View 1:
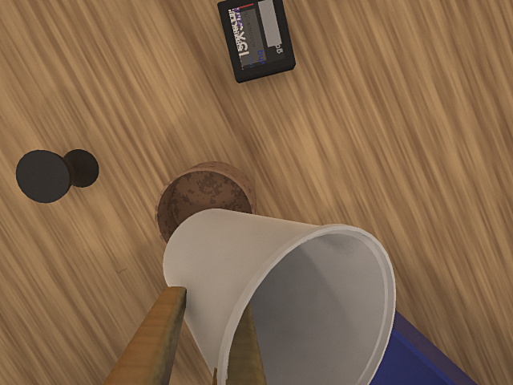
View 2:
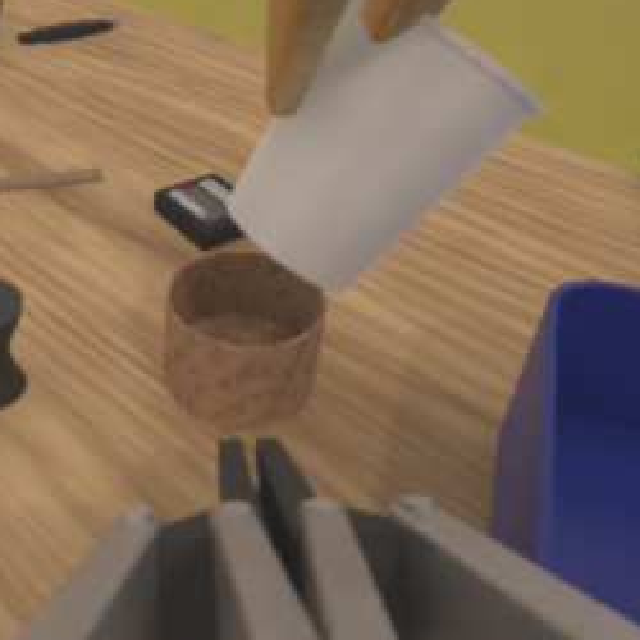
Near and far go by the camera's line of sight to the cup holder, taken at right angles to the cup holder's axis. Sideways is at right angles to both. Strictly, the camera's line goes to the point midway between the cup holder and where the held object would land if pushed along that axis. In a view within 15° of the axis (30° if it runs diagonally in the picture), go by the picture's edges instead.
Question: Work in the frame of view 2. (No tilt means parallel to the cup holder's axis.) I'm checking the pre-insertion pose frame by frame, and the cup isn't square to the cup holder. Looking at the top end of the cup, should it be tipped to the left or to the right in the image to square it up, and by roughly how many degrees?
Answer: To the left, about 30°
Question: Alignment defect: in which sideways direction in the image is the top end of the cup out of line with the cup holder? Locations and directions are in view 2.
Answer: Right
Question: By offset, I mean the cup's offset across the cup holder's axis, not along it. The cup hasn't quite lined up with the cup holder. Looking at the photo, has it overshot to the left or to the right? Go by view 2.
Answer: It has overshot to the right.
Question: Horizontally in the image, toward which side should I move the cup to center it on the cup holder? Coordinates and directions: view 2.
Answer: The left.
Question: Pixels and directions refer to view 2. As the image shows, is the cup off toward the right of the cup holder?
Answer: Yes
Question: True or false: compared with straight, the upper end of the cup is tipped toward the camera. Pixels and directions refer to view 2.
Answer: False
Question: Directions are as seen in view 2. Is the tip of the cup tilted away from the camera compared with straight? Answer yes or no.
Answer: no
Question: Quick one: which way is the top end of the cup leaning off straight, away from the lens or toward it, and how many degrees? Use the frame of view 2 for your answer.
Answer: Away from the lens, 18°
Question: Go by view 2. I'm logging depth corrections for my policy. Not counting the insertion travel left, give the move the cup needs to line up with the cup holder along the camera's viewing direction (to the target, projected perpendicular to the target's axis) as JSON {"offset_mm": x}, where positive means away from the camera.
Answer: {"offset_mm": 6}
